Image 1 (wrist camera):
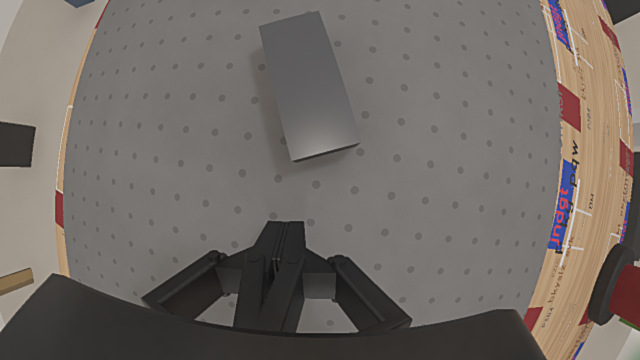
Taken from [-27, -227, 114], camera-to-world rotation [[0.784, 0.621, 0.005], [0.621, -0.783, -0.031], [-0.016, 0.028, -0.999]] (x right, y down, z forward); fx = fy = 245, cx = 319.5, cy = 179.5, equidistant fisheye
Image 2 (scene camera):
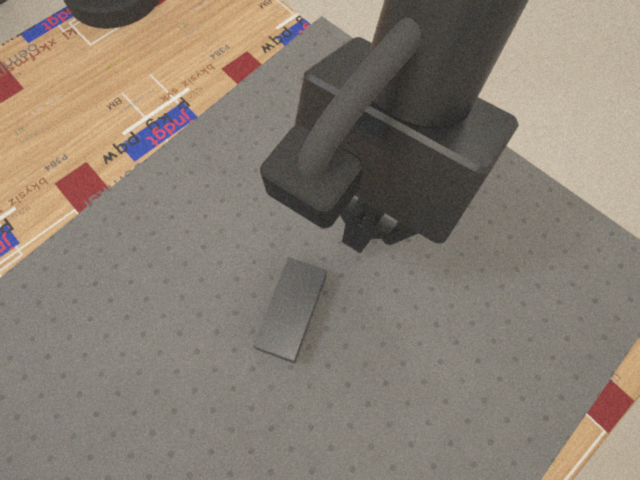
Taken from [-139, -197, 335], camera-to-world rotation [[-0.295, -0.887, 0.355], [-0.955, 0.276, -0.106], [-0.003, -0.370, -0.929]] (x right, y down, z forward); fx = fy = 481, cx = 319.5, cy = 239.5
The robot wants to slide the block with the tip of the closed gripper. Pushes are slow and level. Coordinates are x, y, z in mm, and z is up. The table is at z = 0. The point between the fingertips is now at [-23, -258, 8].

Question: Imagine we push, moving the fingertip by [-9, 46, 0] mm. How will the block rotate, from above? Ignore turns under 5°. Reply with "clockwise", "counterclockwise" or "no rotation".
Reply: counterclockwise

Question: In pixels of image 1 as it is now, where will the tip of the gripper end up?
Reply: [334, 138]

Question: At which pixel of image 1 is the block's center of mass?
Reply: [307, 83]
